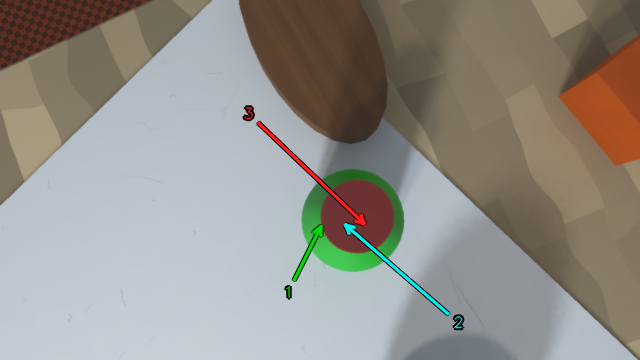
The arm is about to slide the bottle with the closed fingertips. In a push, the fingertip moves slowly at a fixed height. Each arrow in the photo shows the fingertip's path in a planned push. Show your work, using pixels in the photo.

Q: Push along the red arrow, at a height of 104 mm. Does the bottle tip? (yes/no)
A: Center of mass: (349, 222)
Path: (258, 123) to (364, 223)
The push is 104 mm up, and the edge of the base is 22 mm past the center of mass.
Tipping takes table friction over about 0.2, and most tables have more.
Answer: yes
